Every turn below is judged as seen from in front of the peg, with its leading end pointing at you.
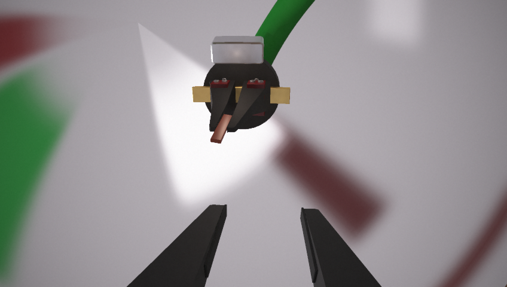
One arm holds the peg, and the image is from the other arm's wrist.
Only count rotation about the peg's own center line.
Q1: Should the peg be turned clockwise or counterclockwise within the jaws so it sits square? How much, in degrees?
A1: 9 deg counterclockwise

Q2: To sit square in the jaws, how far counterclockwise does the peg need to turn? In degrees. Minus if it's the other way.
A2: +9
